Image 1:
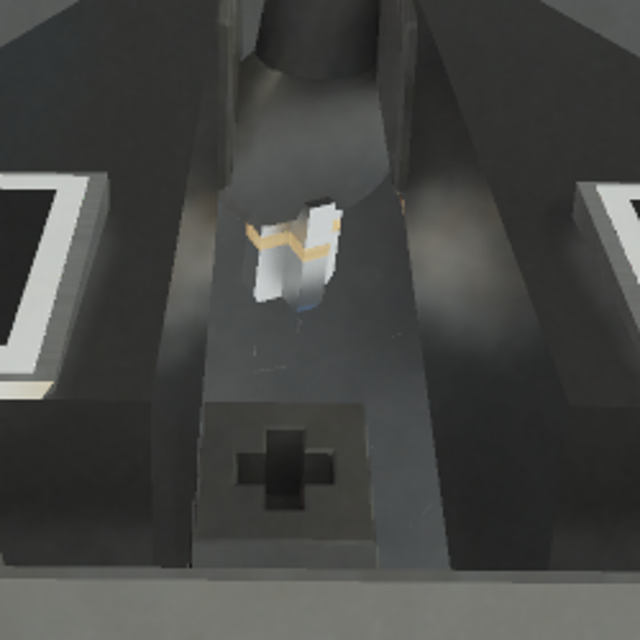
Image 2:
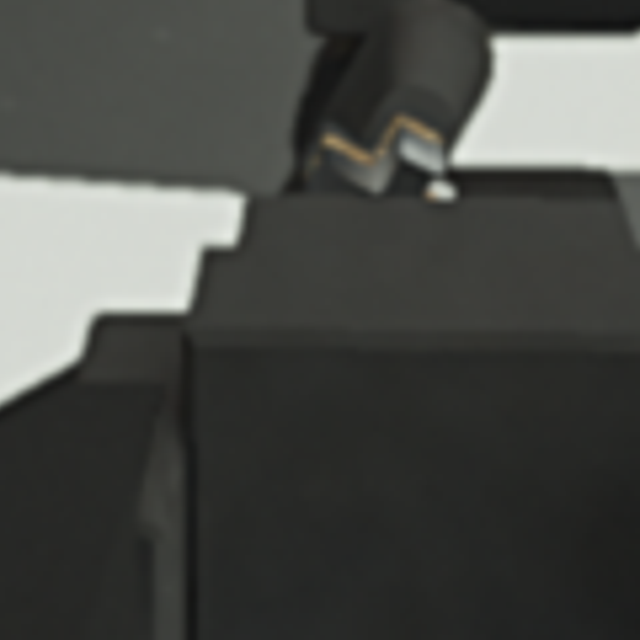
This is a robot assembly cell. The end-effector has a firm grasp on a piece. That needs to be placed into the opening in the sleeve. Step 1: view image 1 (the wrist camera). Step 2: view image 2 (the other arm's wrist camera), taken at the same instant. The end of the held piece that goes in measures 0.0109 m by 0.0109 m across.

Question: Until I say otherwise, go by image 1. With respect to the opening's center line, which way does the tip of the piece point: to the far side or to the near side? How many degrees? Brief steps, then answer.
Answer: If it were straight, the piece would be seen about 51° from end-on
It's seen about 53° from end-on
Its back end leans 53 - 51 = 2° to the far side, so its tip points to the near side
=> near side, 2°
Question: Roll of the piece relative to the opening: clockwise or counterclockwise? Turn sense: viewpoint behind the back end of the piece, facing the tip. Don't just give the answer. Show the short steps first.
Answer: Across its tip, its midline runs from (252, 294) to (319, 276)
Matched to the opening, that would run from (247, 282) to (325, 288)
So it's rolled about 29° counterclockwise
=> counterclockwise
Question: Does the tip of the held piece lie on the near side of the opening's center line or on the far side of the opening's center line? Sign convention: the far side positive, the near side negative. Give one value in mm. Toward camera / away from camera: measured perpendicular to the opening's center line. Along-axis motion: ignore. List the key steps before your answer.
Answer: Image 1: tip at (286, 285), opening at (284, 466)
Image 2: tip at (387, 222), opening at (429, 371)
Let g be the gap along the axis, d the offset away from image 1's camera, and s the offset to the right in image 1
s ≈ -0.5 mm
In image 1 it looks 19.5 mm out along the axis: 0.69 g + 0.73 d = 19.5
In image 2 it looks -2.4 mm across the axis (right is positive): -1.0 d - 0.05 s = -2.4
Solving: g = 25.7 mm, d = 2.4 mm
=> 2.4
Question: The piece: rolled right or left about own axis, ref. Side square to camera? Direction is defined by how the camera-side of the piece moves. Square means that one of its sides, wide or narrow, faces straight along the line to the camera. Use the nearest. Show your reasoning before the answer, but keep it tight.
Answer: Across its tip, its midline runs from (252, 294) to (319, 276)
Square to the camera, that would run from (248, 280) to (325, 290)
So it's rolled about 33° right
=> right
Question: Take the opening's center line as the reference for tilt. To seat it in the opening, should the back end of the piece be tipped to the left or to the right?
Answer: left
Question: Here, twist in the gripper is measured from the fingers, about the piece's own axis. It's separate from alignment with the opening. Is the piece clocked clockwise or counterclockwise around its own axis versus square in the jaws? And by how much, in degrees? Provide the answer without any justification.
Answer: counterclockwise, 29°
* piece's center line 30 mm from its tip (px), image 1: (314, 63)
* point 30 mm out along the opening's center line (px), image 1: (291, 271)
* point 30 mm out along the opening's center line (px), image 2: (421, 210)
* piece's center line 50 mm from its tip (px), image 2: (363, 86)
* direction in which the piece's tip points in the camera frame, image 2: [0.08, 0.22, -0.97]
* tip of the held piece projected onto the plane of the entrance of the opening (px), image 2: (388, 363)
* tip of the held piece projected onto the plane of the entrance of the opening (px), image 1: (281, 450)
